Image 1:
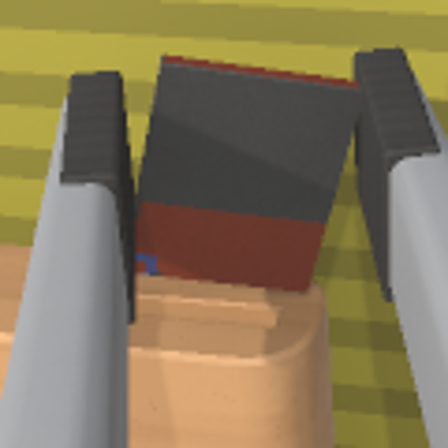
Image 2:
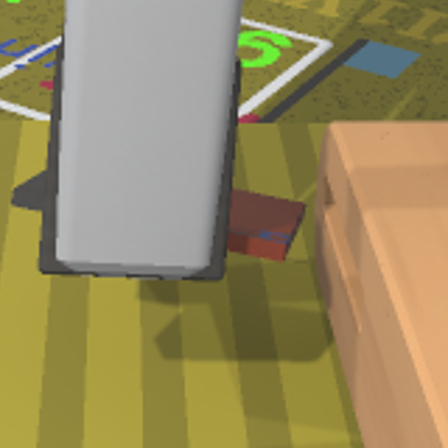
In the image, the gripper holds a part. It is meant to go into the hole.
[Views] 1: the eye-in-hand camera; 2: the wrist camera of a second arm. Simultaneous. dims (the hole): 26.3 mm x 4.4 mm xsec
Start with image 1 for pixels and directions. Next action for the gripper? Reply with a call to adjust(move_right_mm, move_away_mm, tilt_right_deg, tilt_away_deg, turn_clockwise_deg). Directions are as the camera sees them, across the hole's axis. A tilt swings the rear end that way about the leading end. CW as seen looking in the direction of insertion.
adjust(-5.1, 0.9, -14, 10, 18)

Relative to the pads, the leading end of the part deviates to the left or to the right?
left

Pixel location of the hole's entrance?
(179, 308)

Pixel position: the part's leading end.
(215, 278)

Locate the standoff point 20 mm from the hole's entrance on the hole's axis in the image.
(163, 174)

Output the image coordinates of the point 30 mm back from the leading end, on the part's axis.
(261, 86)

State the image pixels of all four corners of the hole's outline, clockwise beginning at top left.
(90, 290), (280, 307), (272, 326), (79, 308)

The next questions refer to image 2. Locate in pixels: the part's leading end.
(296, 230)

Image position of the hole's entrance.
(341, 246)

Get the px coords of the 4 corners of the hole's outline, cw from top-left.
(324, 174), (363, 295), (360, 329), (322, 205)

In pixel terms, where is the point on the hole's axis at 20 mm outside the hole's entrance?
(171, 249)

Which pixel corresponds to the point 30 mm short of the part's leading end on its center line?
(56, 181)

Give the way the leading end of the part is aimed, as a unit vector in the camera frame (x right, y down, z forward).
[0.98, 0.18, -0.08]

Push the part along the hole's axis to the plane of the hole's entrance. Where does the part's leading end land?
(333, 230)

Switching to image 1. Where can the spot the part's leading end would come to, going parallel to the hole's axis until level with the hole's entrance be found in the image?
(218, 308)

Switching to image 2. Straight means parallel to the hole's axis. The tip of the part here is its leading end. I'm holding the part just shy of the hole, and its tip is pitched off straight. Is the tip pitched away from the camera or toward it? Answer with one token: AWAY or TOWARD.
TOWARD

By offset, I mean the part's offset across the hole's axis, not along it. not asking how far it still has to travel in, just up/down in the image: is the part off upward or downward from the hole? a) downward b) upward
b
